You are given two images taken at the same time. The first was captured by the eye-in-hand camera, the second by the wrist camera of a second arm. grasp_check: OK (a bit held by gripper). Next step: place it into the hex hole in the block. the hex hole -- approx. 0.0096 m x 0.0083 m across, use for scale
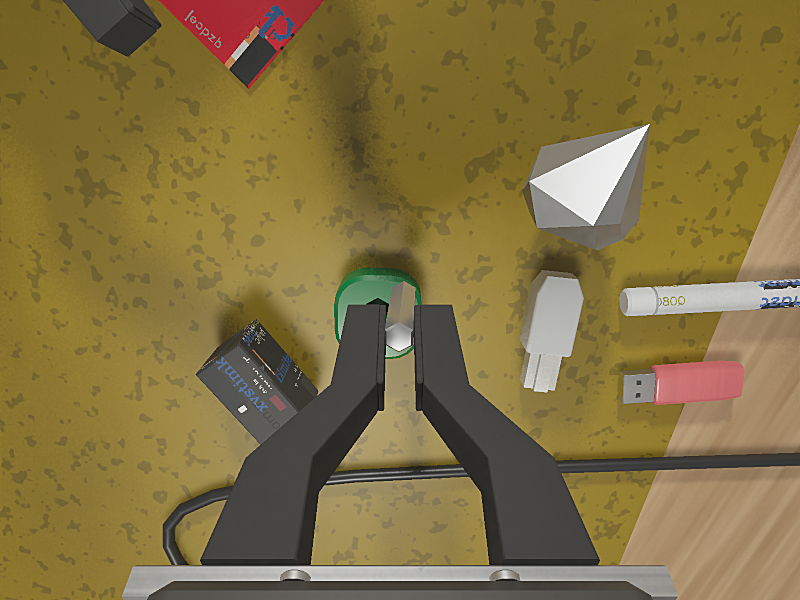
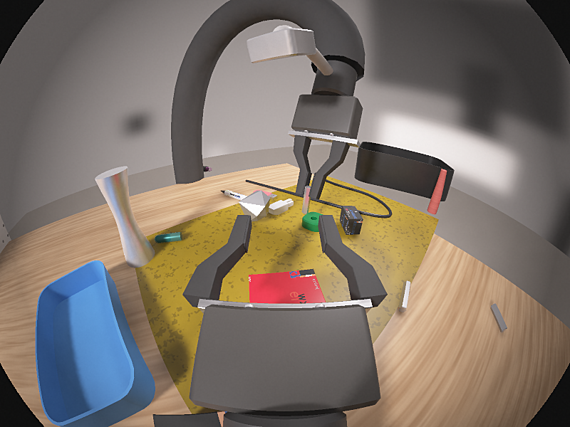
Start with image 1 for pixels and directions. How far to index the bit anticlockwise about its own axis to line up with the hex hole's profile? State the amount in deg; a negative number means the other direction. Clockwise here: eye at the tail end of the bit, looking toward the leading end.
-1
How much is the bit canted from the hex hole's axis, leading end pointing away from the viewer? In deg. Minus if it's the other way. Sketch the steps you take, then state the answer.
Leading end at (403, 293)
30 mm back along its center line: (399, 329)
If it were straight, that would be at (404, 325)
The difference has a component of 4.1 px away from the viewer
At about 3.41 px/mm, that's 4.1 / 3.41 = 1.2 mm
Its tail end leans asin(1.2 / 30) = 2° that way, so its leading end points toward the viewer
Answer: -2
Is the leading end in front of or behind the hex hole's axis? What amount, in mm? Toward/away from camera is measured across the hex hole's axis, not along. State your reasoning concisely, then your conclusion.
Image 1: leading end at (403, 293), hex hole at (377, 310)
Image 2: leading end at (305, 212), hex hole at (313, 218)
Let g be the gap along the axis, d the offset away from image 1's camera, and s the offset to the right in image 1
s ≈ 8.5 mm
In image 1 it looks -6.5 mm out along the axis: 0.33 g + 0.94 d - 0.06 s = -6.5
In image 2 it looks 6.1 mm out along the axis: 0.87 g + 0.44 d + 0.24 s = 6.1
Solving: g = 9.6 mm, d = -9.7 mm
Answer: 9.7 mm in front
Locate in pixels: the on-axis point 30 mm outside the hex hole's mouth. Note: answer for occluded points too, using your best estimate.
(374, 343)
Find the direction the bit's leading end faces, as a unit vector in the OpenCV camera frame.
[0.04, -0.34, 0.94]
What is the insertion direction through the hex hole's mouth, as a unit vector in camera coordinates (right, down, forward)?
[0.00, -0.31, 0.95]
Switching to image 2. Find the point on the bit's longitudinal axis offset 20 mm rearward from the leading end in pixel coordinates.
(307, 198)
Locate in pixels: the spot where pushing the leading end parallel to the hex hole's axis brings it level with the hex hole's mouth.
(304, 219)
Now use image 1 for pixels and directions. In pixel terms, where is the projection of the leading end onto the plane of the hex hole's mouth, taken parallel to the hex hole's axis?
(403, 285)
